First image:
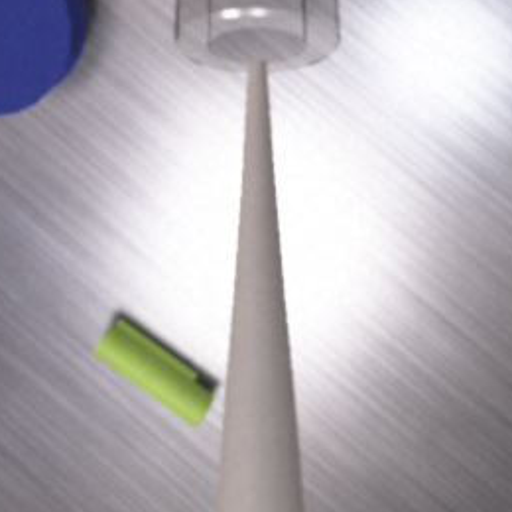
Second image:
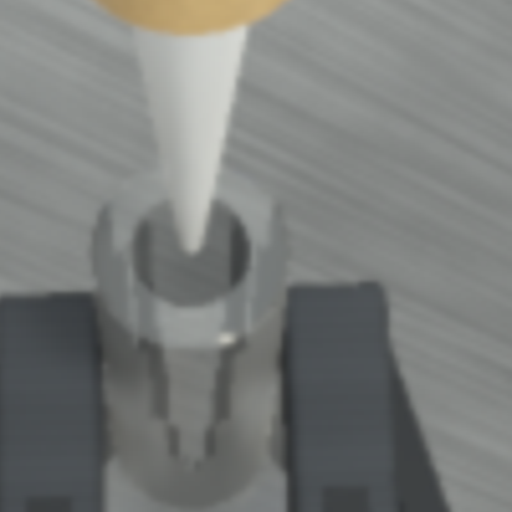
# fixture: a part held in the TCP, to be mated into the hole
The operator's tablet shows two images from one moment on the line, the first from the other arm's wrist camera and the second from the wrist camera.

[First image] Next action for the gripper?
It's lined up and straight, so guide it straight in.
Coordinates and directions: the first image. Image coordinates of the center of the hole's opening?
(257, 47)
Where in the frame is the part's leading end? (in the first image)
(257, 63)
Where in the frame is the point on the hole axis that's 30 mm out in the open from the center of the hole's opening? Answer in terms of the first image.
(260, 450)
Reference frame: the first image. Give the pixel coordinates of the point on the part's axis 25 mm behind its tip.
(259, 393)
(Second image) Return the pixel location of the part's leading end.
(190, 242)
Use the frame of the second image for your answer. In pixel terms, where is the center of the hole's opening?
(190, 249)
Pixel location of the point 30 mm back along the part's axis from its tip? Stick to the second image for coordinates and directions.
(190, 52)
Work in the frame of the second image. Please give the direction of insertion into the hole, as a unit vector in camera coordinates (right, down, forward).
[0.00, 0.48, 0.88]
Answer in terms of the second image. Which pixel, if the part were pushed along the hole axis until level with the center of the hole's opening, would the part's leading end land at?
(190, 249)
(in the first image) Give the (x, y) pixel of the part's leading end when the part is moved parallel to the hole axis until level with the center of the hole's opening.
(257, 47)
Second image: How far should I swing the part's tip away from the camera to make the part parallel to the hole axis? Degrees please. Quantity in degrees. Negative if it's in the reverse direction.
0
